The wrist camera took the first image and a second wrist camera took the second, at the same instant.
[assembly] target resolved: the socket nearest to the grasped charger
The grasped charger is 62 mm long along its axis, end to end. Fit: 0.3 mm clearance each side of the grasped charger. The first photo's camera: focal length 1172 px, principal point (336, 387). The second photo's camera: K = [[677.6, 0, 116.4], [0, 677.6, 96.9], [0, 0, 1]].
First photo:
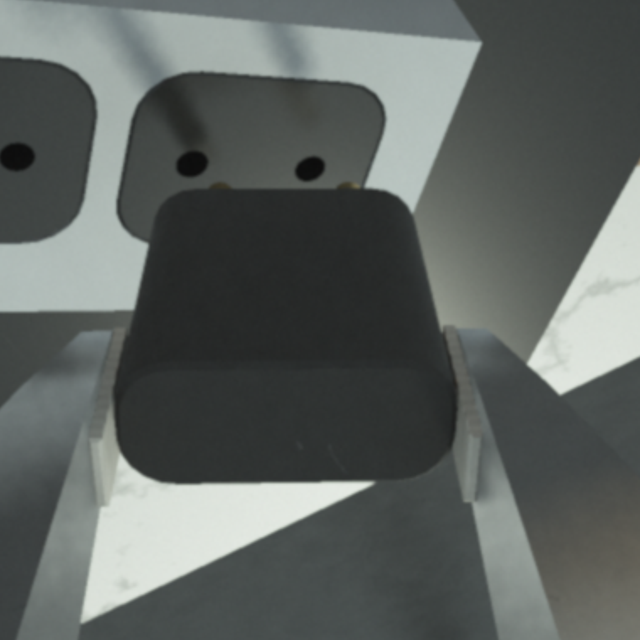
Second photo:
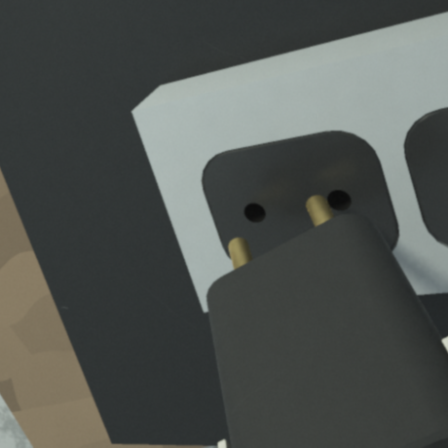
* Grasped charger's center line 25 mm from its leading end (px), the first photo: (285, 268)
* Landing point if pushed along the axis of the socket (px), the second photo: (281, 209)
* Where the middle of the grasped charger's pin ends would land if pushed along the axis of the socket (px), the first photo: (272, 166)
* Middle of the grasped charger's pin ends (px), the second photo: (276, 223)
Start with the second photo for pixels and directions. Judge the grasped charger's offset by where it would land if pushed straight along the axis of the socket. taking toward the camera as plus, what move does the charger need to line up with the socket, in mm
+1.9 mm
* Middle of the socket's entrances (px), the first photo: (252, 166)
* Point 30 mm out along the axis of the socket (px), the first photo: (308, 302)
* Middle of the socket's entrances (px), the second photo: (295, 206)
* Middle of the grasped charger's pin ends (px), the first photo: (284, 194)
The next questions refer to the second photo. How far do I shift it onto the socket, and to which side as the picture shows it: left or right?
2.6 mm to the right
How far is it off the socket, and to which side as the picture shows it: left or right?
2.6 mm to the left
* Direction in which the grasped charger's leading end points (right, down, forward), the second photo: [0.00, -0.43, 0.90]
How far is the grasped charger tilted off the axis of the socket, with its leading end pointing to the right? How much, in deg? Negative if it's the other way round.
-23.2
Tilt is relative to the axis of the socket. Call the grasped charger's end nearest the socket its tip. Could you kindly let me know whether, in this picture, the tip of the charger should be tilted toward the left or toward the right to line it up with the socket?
The tip should be tilted toward the right.
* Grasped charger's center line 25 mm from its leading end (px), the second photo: (305, 305)
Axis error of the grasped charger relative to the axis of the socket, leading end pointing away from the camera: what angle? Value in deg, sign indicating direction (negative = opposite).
-0.8
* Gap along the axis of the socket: 0.0067 m
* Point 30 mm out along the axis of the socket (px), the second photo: (270, 281)
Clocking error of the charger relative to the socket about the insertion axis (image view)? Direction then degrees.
CCW 12.6 deg
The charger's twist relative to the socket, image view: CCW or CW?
CCW
